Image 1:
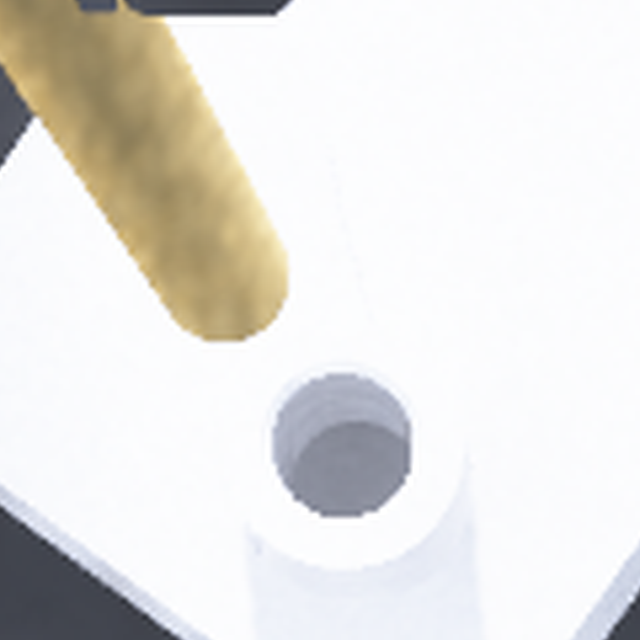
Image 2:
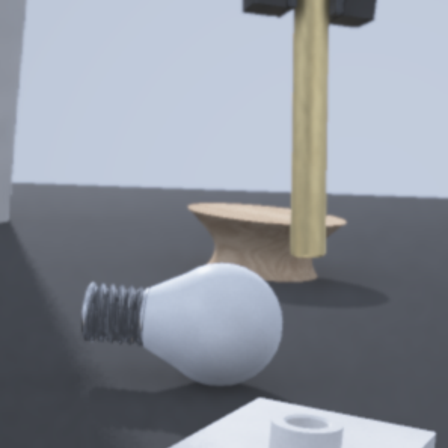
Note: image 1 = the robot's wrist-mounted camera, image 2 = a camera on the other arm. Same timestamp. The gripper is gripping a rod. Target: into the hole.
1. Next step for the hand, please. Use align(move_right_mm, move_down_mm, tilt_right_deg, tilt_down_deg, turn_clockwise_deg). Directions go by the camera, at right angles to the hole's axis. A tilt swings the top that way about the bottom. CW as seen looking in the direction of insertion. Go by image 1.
align(2.8, 0.7, 4, 2, 0)
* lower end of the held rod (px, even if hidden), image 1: [226, 278]
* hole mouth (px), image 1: [342, 444]
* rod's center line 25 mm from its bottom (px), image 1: [101, 68]
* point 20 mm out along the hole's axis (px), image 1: [308, 348]
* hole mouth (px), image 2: [307, 421]
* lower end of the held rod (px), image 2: [307, 255]
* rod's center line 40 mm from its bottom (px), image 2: [311, 23]
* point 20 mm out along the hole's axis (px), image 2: [319, 311]
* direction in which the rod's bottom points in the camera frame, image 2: [-0.02, 1.00, 0.09]
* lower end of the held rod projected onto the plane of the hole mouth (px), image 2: [291, 420]
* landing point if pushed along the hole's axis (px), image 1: [288, 430]
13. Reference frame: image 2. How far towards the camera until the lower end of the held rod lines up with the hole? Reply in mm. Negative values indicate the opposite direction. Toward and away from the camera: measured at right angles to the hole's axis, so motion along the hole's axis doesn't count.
-0.2
